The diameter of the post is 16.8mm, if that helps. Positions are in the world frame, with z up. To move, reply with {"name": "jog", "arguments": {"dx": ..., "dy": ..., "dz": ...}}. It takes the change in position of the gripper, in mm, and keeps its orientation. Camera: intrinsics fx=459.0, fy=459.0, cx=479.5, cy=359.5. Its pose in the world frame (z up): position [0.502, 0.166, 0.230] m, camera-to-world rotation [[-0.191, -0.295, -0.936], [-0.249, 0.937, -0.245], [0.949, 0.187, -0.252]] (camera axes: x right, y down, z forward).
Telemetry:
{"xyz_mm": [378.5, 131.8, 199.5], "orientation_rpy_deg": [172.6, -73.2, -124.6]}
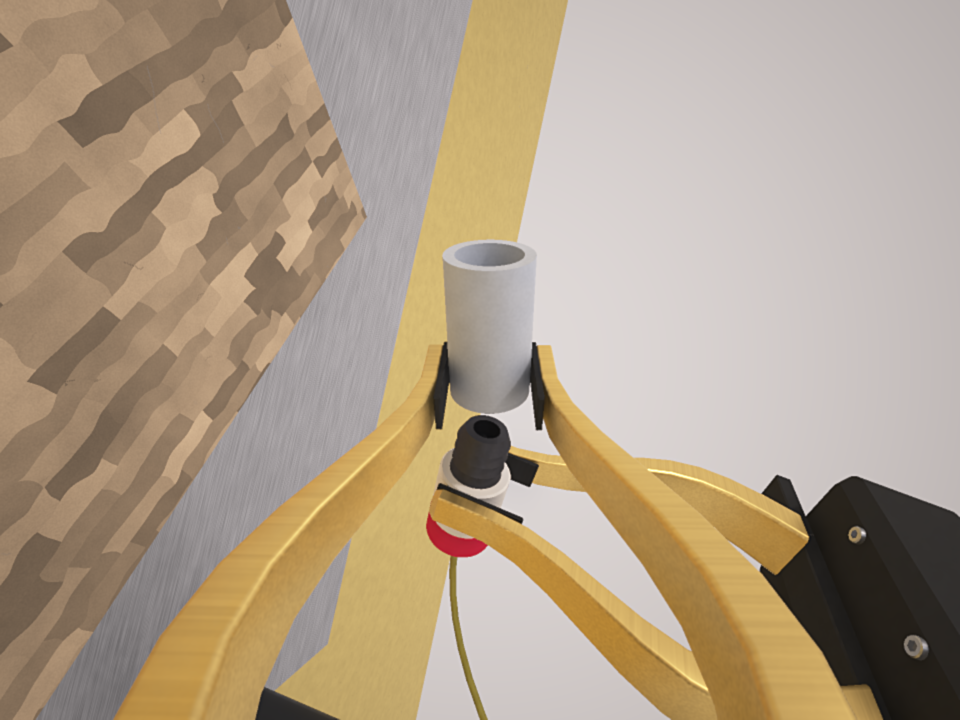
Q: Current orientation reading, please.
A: [172.6, -73.2, -124.6]
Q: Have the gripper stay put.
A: {"name": "jog", "arguments": {"dx": 0.0, "dy": 0.0, "dz": 0.0}}
